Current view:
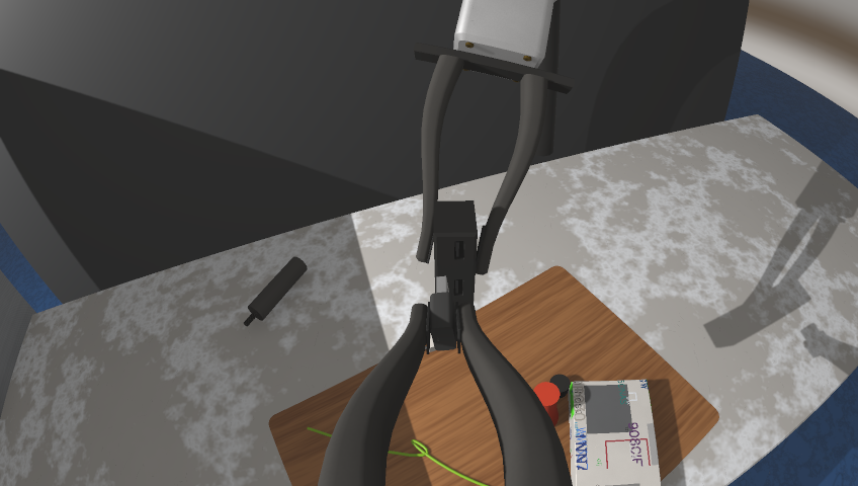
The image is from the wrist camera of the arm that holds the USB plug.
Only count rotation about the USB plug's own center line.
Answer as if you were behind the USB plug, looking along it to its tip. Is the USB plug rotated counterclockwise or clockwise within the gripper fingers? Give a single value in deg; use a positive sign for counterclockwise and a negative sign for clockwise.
8
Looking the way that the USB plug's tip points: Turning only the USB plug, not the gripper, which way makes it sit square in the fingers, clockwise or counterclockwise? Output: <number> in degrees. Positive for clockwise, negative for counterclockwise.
8
